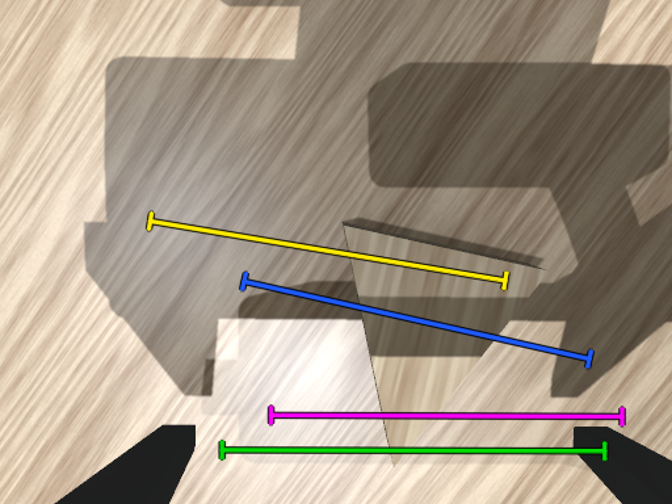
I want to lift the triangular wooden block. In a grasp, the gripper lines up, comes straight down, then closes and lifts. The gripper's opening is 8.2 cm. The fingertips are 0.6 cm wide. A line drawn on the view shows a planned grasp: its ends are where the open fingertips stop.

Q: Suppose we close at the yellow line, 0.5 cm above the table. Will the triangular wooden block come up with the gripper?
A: No
